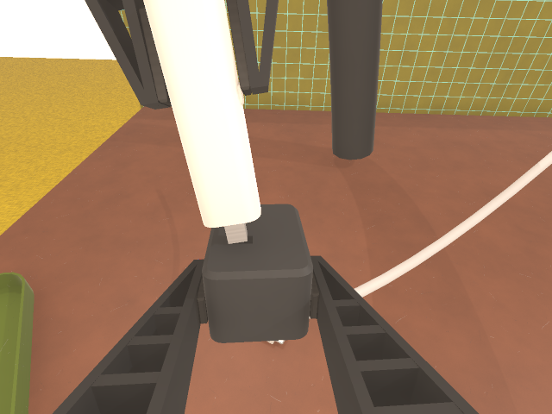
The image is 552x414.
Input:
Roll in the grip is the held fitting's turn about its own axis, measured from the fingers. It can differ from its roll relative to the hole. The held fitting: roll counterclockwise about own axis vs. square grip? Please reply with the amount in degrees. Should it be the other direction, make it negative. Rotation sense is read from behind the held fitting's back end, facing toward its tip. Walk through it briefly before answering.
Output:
Across its tip, its midline runs from (228,241) to (247,238)
Square in the fingers, that would run from (228,241) to (247,238)
So it's rolled about 0°
Answer: 0
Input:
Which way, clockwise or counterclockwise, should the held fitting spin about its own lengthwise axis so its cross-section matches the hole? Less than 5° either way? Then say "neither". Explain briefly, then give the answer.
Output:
Across its tip, its midline runs from (228,241) to (247,238)
Matched to the hole, that would run from (228,241) to (247,238)
So it's rolled about 0°
Answer: neither
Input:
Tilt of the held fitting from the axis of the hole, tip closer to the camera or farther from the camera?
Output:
Closer
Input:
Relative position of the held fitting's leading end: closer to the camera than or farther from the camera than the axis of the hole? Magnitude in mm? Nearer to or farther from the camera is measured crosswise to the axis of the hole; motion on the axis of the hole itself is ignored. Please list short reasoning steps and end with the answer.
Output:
Tip at (238,239), hole at (242,239)
Gap along the axis ≈ 0.6 mm
Pushed straight in, it lands at (238,241)
Its miss has a component of 1.5 px closer to the camera
Scale that way ≈ 2.13 px/mm
Offset = 1.5 / 2.13 = 0.7 mm
Answer: 0.7 mm closer
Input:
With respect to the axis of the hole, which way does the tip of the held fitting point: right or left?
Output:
Right
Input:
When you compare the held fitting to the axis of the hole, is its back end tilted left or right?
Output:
Left
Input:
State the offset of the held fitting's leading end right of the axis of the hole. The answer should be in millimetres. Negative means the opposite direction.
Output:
-0.9
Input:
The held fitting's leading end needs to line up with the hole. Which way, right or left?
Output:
Right
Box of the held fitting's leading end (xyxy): [228, 235, 247, 244]
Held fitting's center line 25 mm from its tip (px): (217,144)
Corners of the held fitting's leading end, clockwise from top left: (229,238), (247,235), (247,241), (228,244)
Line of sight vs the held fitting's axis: 61°
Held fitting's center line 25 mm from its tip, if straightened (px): (232,144)
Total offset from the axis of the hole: 1.2 mm
